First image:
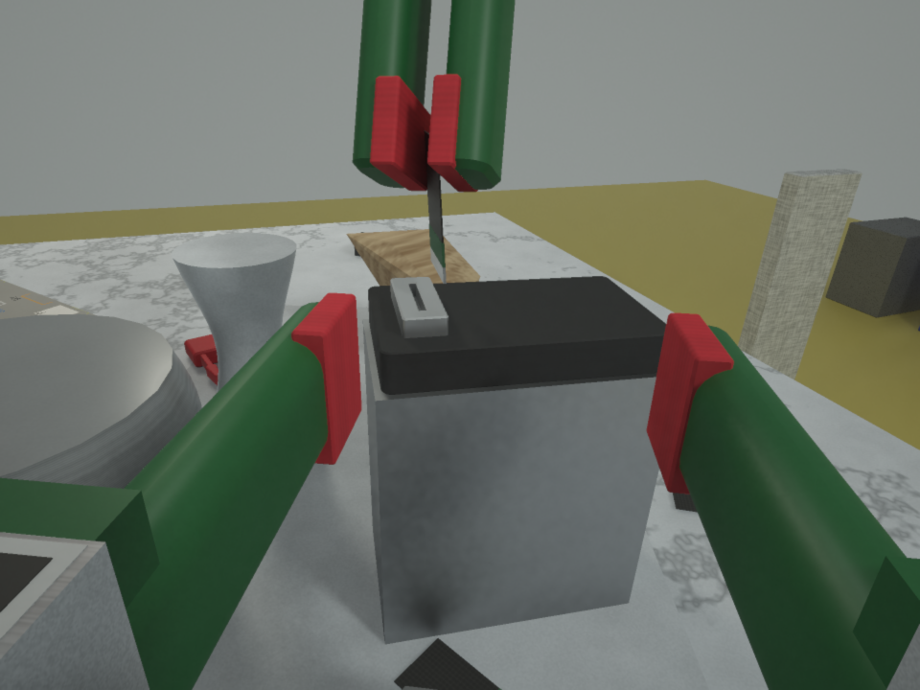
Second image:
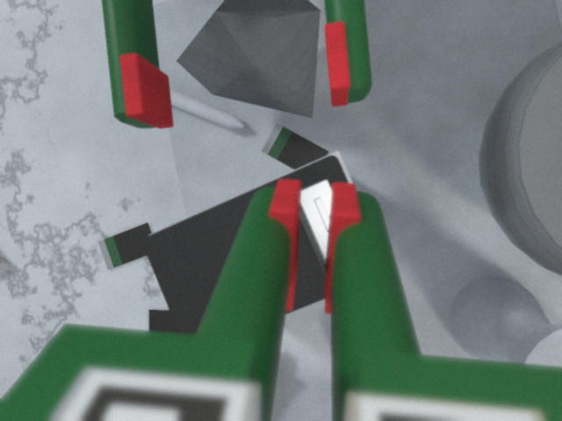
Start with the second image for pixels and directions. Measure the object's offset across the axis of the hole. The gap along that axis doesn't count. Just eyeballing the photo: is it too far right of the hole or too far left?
It's too far left.
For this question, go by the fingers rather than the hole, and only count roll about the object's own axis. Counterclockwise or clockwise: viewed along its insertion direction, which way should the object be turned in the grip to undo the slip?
It should be turned clockwise in the grip.
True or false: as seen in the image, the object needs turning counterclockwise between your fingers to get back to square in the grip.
False
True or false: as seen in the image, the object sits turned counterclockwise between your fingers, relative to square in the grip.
True
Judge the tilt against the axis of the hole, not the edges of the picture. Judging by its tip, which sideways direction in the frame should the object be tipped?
Right
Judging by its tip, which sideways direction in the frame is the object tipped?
Left
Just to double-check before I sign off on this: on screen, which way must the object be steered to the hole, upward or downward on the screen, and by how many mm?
Upward, 2.9 mm
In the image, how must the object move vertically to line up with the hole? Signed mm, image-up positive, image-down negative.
+2.9 mm
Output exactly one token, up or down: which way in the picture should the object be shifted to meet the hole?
up
